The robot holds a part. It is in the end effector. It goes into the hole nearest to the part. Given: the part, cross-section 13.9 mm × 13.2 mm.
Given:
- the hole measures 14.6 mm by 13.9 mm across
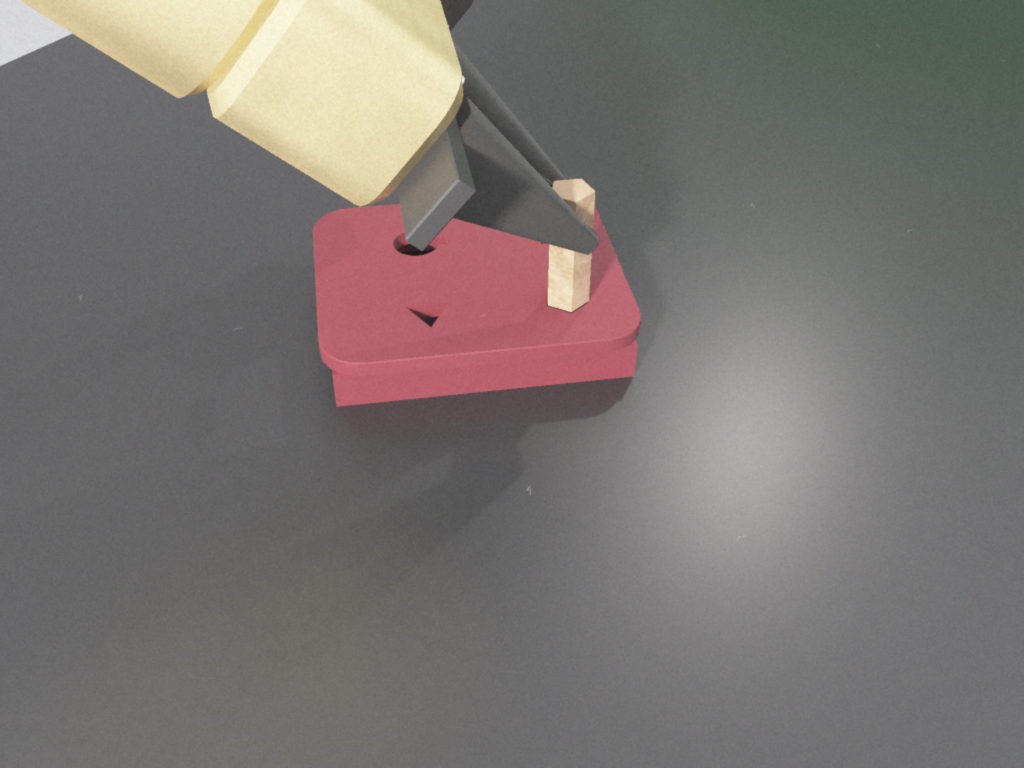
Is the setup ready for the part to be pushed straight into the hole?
Yes. It's lined up and straight, so push it straight in.

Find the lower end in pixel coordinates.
(566, 298)

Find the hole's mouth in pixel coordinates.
(566, 299)

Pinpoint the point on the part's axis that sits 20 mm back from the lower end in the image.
(569, 248)

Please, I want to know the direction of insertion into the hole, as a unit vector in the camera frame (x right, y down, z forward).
[-0.01, 0.76, 0.66]

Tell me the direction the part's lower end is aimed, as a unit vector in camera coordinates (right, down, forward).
[0.00, 0.75, 0.66]

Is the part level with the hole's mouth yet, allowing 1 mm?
Yes

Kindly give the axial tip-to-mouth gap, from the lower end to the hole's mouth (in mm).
0.2 mm

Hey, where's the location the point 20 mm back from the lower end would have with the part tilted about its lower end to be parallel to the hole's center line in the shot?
(569, 248)

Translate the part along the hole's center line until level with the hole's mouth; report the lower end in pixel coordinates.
(566, 299)
